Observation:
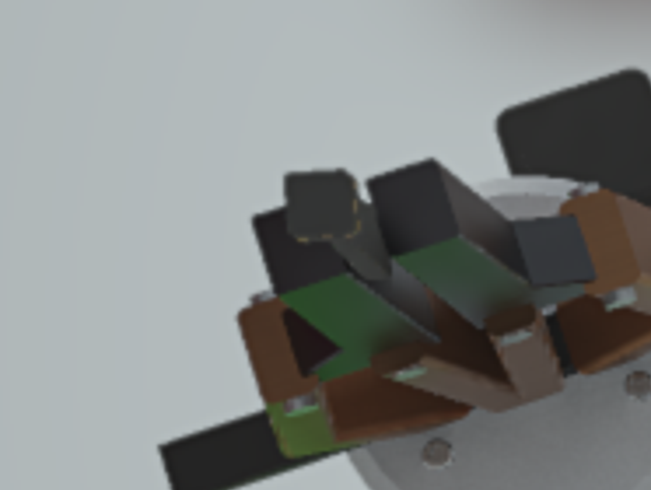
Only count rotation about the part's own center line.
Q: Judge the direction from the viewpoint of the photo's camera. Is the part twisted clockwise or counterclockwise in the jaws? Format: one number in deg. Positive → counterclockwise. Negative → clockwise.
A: -13.9

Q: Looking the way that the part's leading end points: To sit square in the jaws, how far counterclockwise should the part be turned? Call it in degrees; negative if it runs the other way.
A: -13.9

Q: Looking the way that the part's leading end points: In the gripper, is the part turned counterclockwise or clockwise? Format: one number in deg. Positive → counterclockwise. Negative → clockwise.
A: +13.9
